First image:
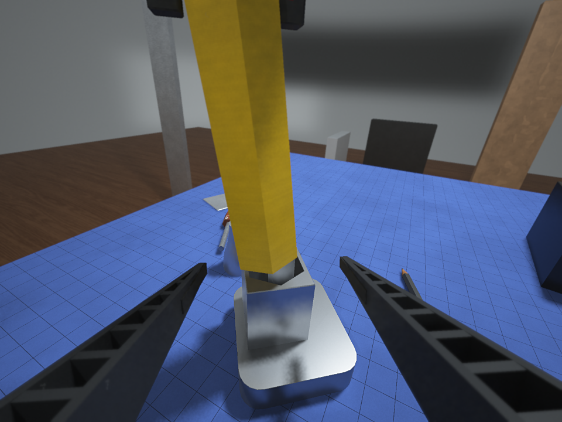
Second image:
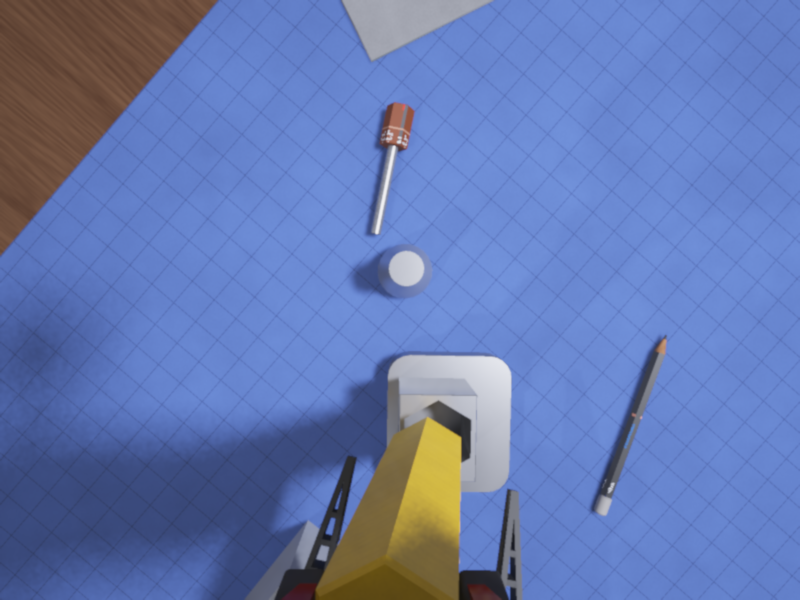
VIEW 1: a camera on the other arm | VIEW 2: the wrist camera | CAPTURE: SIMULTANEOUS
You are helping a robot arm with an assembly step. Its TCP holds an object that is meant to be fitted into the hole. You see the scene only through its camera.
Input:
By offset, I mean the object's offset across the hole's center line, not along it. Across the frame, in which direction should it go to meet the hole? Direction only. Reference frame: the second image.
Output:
right
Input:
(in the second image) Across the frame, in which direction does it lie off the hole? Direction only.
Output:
left
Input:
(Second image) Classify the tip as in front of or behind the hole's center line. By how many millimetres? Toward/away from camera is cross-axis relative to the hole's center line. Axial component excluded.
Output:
Behind, 3 mm
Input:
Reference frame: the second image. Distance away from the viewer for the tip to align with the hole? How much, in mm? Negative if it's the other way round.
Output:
-3
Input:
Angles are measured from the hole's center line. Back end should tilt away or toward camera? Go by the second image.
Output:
away
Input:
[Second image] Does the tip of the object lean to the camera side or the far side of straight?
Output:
It leans to the far side, by 3°.
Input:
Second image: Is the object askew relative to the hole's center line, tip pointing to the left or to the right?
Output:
Right
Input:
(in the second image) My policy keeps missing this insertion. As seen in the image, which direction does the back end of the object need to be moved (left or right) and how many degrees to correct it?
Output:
Right, 7 degrees
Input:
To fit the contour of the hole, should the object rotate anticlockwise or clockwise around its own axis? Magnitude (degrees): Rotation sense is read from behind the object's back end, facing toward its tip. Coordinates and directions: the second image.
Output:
0 deg
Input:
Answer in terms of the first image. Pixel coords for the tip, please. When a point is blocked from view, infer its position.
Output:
(266, 255)
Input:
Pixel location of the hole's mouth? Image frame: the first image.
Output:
(274, 263)
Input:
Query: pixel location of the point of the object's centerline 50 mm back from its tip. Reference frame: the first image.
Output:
(254, 166)
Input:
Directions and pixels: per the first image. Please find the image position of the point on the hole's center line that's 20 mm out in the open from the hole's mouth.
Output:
(275, 234)
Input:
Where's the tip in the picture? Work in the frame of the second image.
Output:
(427, 454)
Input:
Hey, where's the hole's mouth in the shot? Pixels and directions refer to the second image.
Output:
(437, 438)
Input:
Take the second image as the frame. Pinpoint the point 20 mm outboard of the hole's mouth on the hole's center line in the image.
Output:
(441, 452)
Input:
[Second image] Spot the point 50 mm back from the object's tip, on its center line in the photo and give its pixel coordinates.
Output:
(416, 499)
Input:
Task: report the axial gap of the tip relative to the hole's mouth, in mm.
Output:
10 mm
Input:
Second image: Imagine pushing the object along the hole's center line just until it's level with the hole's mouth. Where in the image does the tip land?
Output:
(425, 447)
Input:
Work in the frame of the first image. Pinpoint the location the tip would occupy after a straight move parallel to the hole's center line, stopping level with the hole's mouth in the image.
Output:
(266, 269)
